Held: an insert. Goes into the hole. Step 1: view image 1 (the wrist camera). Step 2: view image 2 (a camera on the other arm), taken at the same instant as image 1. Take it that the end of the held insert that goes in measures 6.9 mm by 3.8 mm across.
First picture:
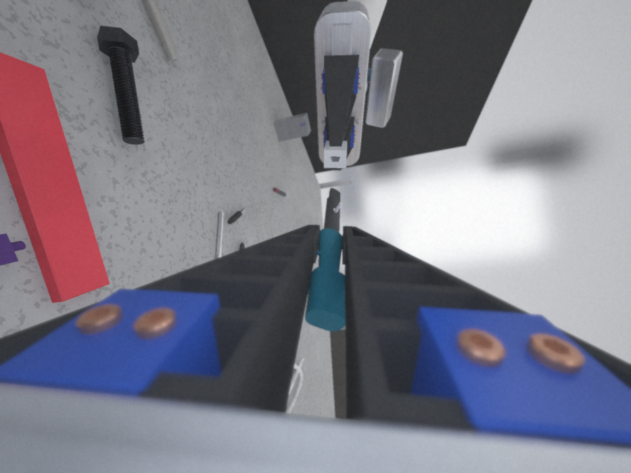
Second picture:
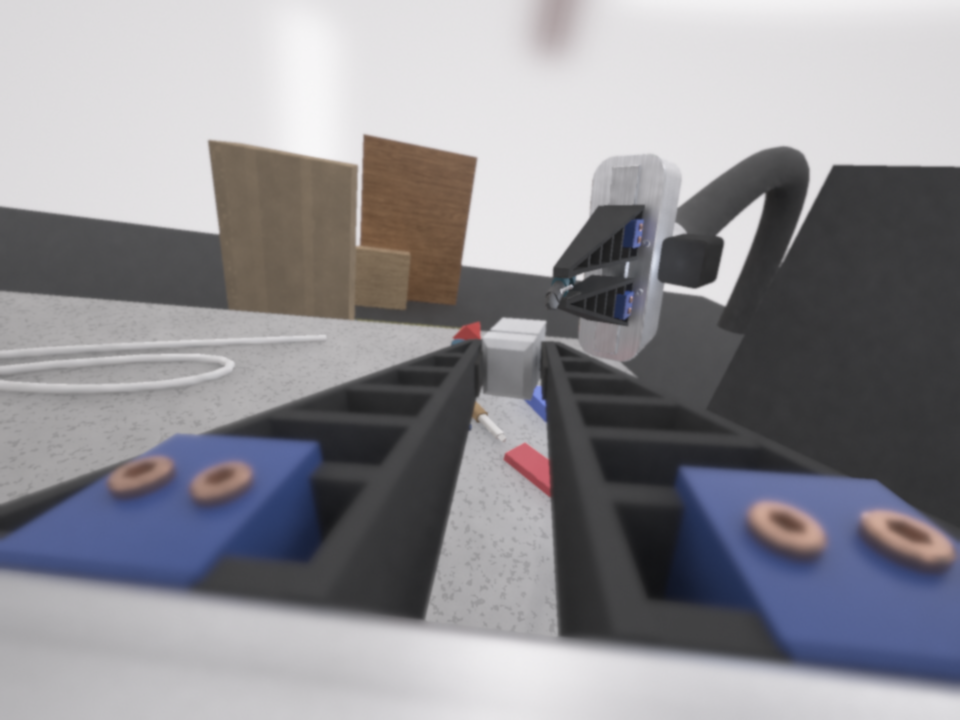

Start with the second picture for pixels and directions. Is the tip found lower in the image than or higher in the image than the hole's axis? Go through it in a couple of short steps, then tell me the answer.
Tip at (548, 306), hole at (523, 344)
Gap along the axis ≈ 50.8 mm
Pushed straight in, it lands at (526, 339)
Its miss has a component of 5.9 px up in the image
Scale that way ≈ 2.94 px/mm
Offset = 5.9 / 2.94 = 2.0 mm
Final answer: higher

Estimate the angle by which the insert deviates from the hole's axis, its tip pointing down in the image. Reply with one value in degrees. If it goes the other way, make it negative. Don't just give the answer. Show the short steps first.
Tip at (548, 306)
50 mm back along its center line: (560, 285)
If it were straight, that would be at (560, 287)
The difference has a component of 1.8 px up in the image
At about 1.8 px/mm, that's 1.8 / 1.8 = 1.0 mm
Its rear end leans asin(1.0 / 50) = 1° that way, so its tip points down in the image
Final answer: +1

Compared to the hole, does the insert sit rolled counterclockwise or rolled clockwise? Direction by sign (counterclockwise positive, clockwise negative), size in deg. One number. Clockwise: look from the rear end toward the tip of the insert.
-28
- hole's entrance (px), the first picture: (335, 159)
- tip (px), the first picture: (334, 190)
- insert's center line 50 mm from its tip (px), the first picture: (330, 244)
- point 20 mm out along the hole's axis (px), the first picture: (333, 170)
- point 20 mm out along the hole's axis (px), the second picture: (533, 328)
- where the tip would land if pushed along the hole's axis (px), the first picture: (337, 158)
